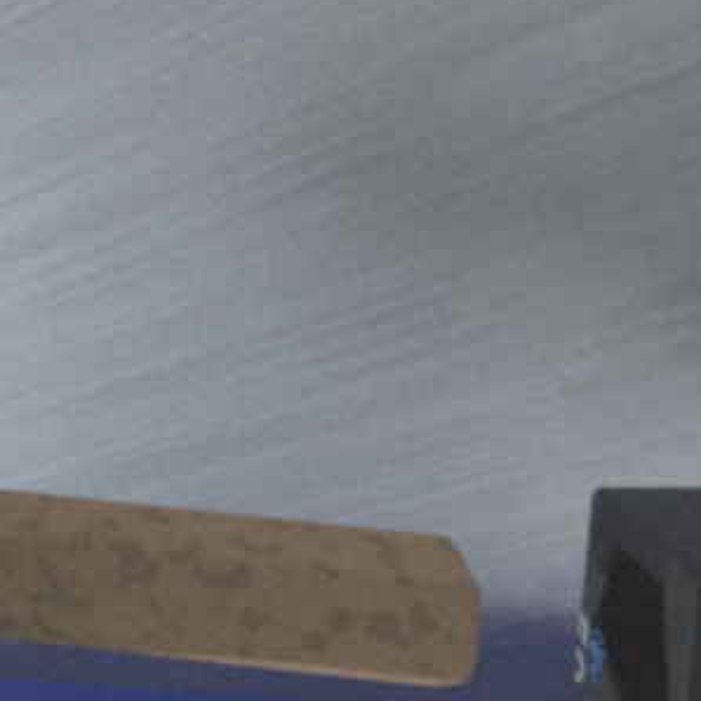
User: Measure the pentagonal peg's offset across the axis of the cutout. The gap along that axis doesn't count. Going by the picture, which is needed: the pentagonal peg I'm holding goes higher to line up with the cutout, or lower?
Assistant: lower

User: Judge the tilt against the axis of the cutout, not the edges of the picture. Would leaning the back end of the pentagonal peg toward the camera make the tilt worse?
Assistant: No

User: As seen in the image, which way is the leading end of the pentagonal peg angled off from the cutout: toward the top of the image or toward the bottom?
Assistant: bottom

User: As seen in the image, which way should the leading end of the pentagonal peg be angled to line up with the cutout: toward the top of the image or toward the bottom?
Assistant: top

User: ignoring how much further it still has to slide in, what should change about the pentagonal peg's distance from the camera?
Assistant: make it closer

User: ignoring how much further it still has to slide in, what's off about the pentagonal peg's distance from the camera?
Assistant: it's too far

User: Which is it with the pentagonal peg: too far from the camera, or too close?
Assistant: Too far from the camera, 1.8 mm.
